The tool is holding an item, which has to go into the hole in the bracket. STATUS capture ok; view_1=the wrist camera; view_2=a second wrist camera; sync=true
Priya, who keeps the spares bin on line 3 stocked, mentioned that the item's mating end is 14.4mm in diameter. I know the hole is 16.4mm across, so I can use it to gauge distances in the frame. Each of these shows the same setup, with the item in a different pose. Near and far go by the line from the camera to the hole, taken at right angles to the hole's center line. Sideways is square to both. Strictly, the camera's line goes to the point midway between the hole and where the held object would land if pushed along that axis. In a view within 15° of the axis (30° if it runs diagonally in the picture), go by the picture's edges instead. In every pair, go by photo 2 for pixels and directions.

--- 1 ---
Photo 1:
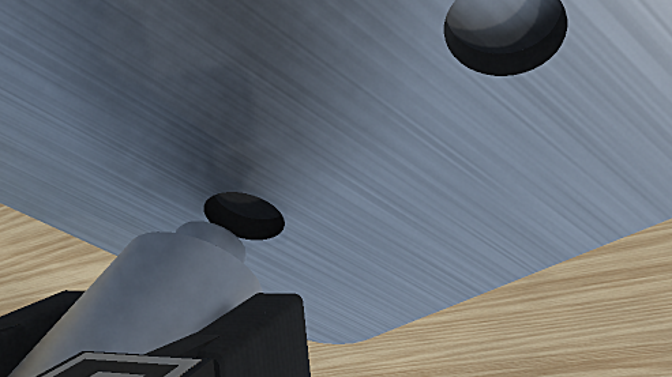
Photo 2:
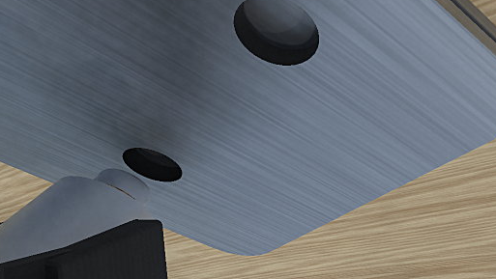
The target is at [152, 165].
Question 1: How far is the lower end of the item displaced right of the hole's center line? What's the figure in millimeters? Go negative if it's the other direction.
-3.1
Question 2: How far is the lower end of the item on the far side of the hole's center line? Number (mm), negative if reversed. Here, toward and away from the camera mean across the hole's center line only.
4.2
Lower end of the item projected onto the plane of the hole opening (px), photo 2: [138, 167]

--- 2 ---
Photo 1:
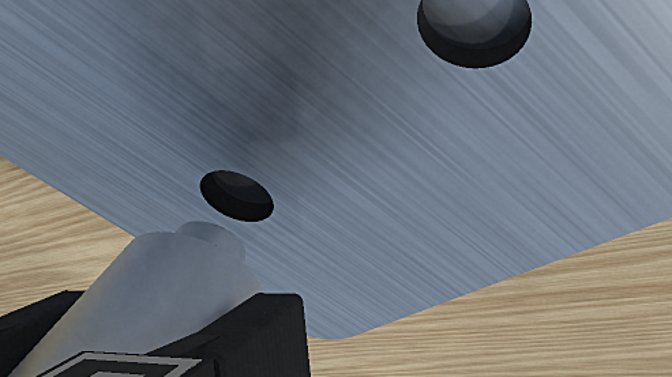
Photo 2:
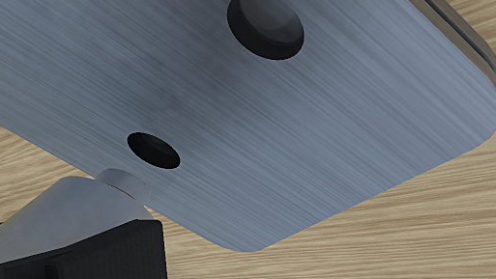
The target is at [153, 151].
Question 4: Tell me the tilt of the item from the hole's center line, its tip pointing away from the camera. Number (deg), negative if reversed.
0
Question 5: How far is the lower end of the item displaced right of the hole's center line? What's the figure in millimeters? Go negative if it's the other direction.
0.0
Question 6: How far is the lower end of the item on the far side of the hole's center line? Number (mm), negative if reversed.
0.0
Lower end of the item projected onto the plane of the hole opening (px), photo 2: [153, 151]

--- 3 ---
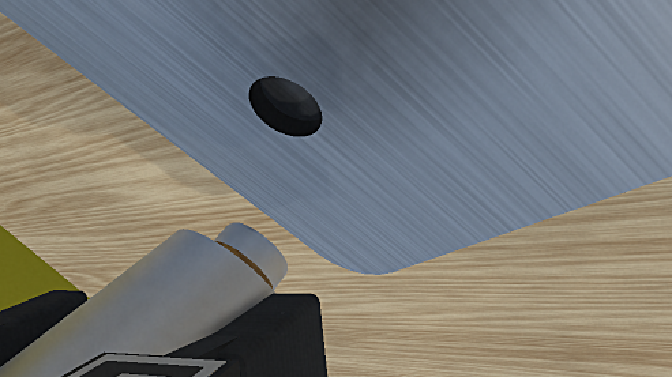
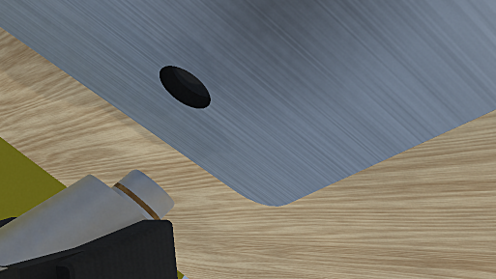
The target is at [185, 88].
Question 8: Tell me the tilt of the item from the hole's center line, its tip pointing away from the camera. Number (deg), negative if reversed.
-12
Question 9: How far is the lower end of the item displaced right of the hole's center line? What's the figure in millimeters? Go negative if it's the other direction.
12.1
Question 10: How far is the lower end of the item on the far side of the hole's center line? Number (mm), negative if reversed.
7.0
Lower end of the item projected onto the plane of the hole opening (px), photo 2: [210, 122]

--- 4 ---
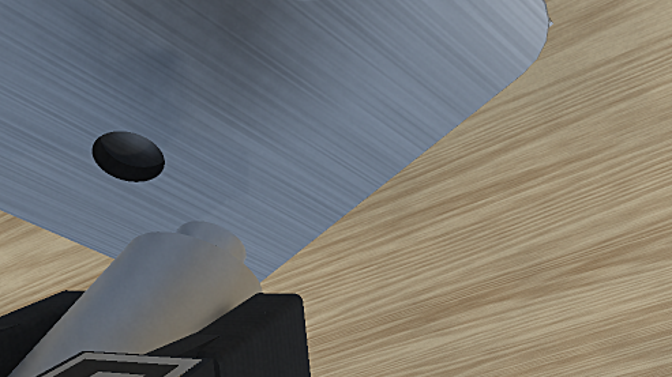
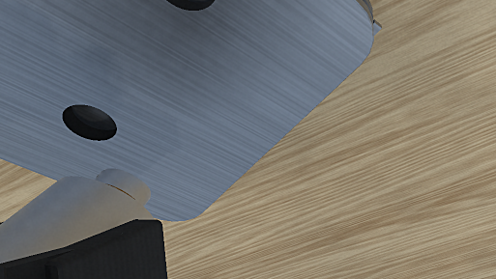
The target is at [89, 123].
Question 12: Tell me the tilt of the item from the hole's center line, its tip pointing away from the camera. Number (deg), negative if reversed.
-11
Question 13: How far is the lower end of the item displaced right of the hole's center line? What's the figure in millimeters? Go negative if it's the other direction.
17.9
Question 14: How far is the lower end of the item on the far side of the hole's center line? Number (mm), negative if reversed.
-19.1
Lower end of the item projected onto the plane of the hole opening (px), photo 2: [167, 116]

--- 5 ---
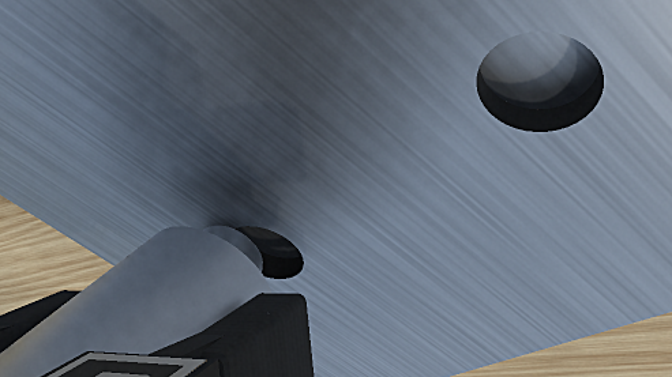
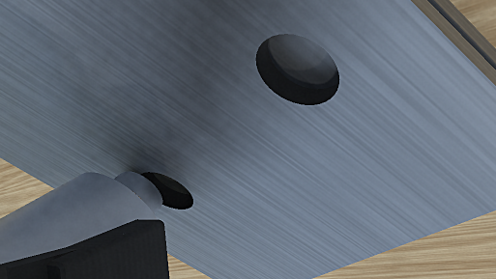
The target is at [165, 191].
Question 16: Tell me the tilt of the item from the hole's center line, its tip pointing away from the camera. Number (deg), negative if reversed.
1
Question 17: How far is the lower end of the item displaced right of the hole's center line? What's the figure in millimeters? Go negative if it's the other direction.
-5.3
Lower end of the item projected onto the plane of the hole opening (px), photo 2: [145, 185]

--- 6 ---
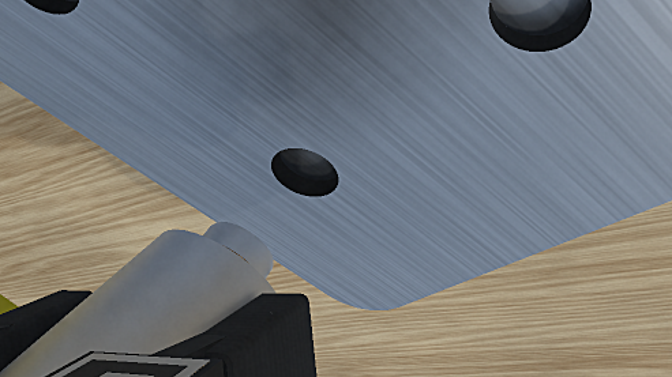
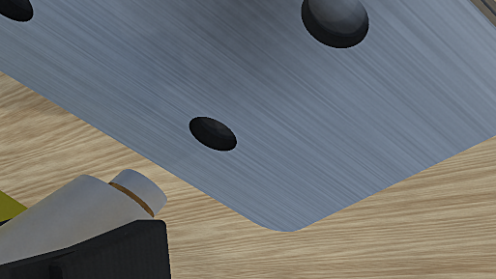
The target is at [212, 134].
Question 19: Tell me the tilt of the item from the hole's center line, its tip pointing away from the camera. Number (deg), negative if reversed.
-8
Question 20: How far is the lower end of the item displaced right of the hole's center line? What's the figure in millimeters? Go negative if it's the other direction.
-6.5
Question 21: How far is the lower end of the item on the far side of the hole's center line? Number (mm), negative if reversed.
-2.6
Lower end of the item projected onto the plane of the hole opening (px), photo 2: [197, 120]
